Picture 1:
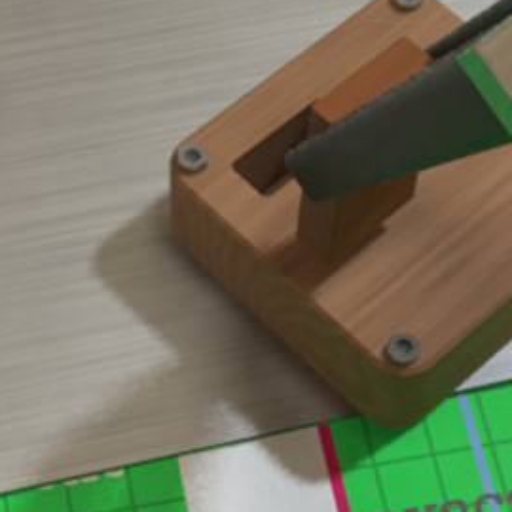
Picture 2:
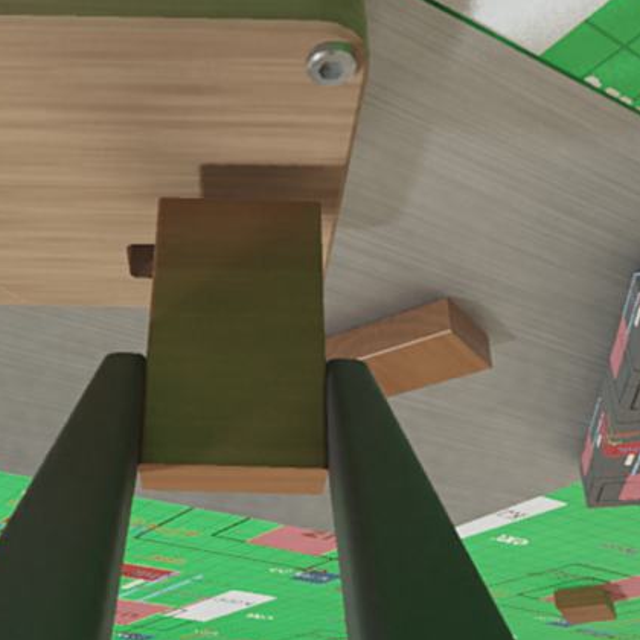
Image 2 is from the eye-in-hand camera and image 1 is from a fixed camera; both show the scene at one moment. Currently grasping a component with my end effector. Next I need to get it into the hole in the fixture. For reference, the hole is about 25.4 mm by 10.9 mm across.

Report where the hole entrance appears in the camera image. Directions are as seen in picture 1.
[293, 146]
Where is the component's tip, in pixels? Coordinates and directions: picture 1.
[355, 215]
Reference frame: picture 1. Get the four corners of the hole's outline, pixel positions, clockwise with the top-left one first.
[228, 165], [319, 96], [357, 128], [266, 199]
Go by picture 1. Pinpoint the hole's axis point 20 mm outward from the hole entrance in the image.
[297, 87]
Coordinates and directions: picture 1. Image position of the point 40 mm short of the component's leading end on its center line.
[375, 90]
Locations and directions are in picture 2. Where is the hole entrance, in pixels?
[200, 262]
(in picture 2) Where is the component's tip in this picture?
[239, 219]
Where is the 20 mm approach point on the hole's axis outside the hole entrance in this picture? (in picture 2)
[198, 363]
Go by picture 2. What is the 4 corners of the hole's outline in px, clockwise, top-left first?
[125, 243], [274, 245], [270, 280], [130, 278]
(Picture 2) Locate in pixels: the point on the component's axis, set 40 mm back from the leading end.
[232, 468]
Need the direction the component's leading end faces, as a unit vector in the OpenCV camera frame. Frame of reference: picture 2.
[0.03, -0.88, 0.47]
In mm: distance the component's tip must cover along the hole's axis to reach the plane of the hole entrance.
7 mm
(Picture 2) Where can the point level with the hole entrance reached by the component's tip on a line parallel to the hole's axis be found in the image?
[239, 179]
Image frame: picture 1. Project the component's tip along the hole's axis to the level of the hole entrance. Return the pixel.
[352, 236]
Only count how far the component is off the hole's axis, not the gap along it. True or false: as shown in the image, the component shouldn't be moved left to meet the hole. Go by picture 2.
False
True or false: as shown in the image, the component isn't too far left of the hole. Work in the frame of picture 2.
True
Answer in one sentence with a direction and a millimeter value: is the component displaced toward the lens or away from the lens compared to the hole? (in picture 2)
It is displaced 23 mm toward the lens.
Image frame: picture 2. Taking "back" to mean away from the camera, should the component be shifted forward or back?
back
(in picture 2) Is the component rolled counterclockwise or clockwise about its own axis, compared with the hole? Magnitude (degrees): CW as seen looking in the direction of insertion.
counterclockwise, 0.4°
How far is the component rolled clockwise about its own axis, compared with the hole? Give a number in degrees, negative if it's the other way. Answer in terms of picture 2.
-0.4
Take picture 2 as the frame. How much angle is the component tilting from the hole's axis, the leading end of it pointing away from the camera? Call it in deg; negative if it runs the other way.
1.0
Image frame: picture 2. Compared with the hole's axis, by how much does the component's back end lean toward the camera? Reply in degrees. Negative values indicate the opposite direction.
1.0
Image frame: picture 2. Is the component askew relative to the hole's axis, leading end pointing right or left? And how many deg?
right, 1.2°
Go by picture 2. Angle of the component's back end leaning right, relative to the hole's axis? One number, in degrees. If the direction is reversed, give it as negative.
-1.2
